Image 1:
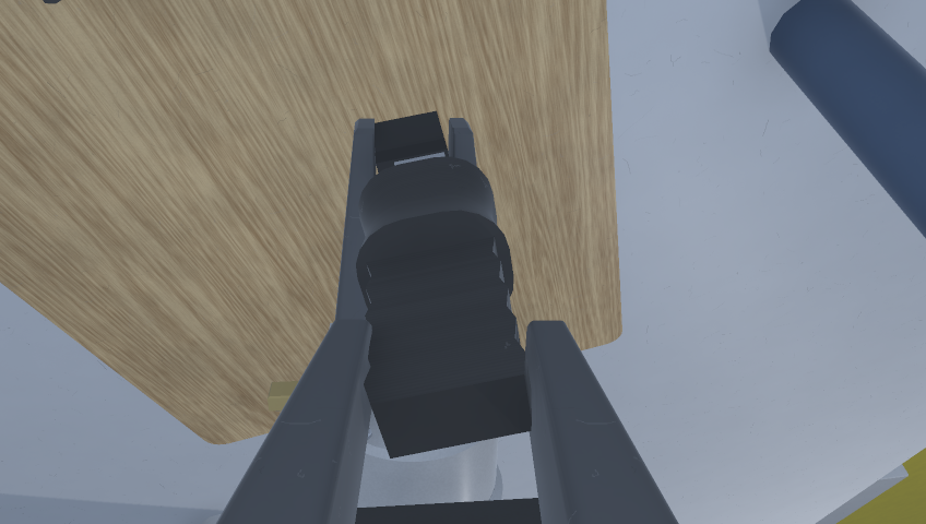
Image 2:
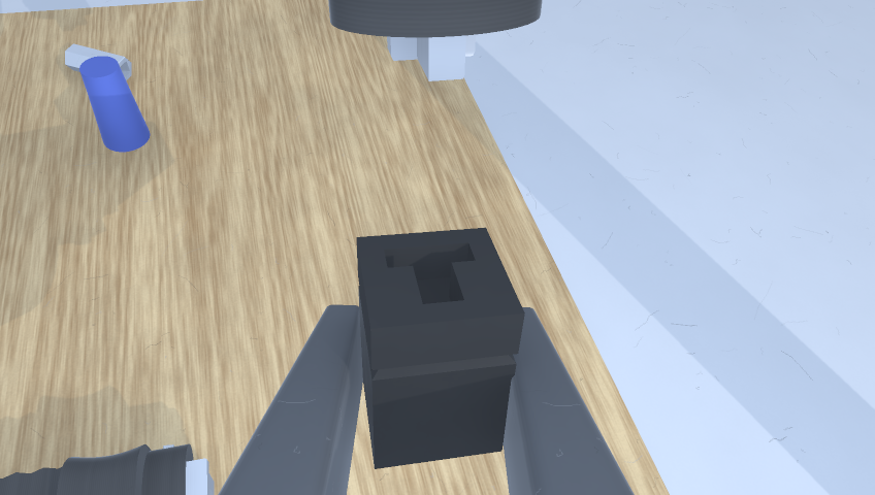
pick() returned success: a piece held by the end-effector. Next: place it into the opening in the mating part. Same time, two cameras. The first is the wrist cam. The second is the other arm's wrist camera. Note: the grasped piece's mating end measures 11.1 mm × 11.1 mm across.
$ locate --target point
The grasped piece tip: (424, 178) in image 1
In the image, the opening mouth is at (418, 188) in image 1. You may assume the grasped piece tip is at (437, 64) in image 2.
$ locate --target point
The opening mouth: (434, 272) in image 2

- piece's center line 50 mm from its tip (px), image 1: (442, 323)
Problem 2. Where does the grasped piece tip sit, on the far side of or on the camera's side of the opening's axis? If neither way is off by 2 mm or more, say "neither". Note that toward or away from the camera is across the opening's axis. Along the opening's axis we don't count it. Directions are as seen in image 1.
camera's side
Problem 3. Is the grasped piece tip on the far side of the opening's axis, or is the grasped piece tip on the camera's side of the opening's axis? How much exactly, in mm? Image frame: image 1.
camera's side, 14.0 mm
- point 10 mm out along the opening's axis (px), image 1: (421, 206)
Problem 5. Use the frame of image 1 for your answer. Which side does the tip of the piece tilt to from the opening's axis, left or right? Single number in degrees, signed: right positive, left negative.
2
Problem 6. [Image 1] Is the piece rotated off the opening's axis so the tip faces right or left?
right
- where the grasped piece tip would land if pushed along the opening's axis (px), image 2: (430, 213)
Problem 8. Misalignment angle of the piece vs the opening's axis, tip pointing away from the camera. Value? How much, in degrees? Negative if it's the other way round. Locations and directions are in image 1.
-1
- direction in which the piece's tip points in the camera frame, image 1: [-0.11, -0.57, 0.81]
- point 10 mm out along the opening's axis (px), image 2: (438, 207)
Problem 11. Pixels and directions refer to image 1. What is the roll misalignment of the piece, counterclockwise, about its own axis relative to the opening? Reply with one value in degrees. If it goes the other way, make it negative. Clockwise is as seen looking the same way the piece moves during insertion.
1
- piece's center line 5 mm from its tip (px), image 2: (437, 24)
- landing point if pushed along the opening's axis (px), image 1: (416, 137)
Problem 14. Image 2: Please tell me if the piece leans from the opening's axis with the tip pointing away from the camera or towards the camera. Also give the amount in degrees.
away, 1°
